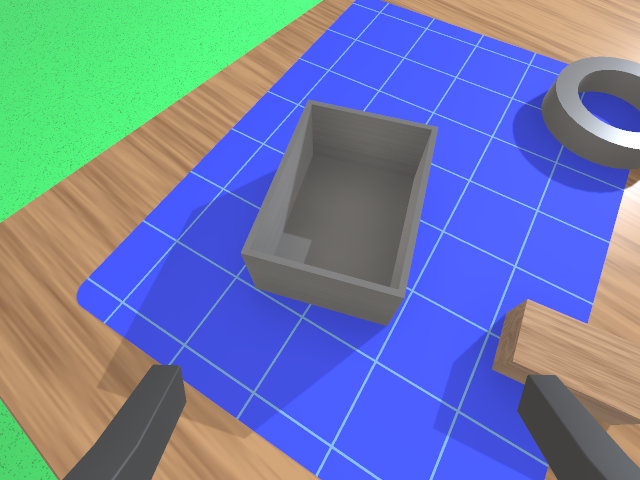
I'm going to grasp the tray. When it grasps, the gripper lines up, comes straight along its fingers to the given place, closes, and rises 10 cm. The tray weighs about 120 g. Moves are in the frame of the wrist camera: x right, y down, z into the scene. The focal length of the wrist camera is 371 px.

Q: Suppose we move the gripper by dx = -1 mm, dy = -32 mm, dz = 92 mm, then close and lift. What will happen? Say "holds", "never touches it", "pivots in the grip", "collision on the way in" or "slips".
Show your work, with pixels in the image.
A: Open fingertips: (241, 266) and (432, 270)
Their height above the table: 55 mm
Way in: clear.
The fingers overlap it by 14 mm from their tips.
They meet a corner or a slope.
That's too steep for friction to hold.
Answer: slips
